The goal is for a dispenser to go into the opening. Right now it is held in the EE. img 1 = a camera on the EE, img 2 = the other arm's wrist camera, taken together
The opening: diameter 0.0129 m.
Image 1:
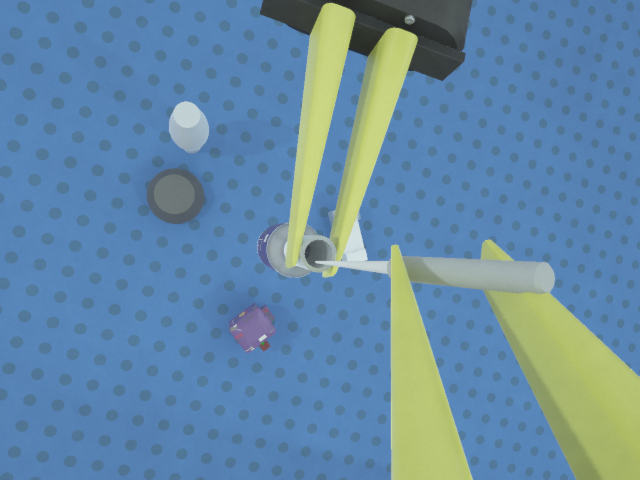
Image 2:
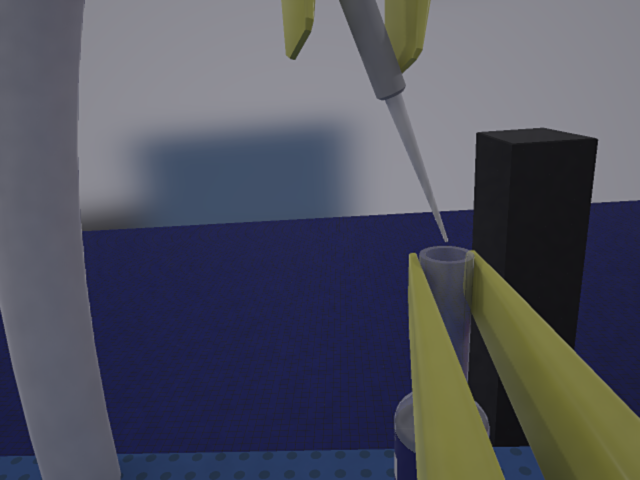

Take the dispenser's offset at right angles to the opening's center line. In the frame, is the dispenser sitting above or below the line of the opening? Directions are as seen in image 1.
Below
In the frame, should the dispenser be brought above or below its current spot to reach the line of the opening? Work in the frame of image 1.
Above
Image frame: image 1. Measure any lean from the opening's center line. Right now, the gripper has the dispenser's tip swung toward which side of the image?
Left
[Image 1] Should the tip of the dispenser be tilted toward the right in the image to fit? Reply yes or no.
yes
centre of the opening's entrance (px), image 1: x=318, y=253
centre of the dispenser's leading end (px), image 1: x=316, y=262
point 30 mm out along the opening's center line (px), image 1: x=335, y=256
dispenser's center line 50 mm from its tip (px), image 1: x=394, y=267
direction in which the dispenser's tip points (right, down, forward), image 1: [-0.55, -0.01, 0.83]
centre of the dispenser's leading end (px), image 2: x=446, y=241
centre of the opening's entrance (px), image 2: x=446, y=254
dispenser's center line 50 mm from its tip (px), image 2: x=392, y=94
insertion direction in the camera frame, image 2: [0.06, 0.95, 0.31]
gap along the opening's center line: 3.1 mm
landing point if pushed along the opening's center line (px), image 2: x=446, y=250
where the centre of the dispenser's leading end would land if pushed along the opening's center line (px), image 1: x=314, y=261
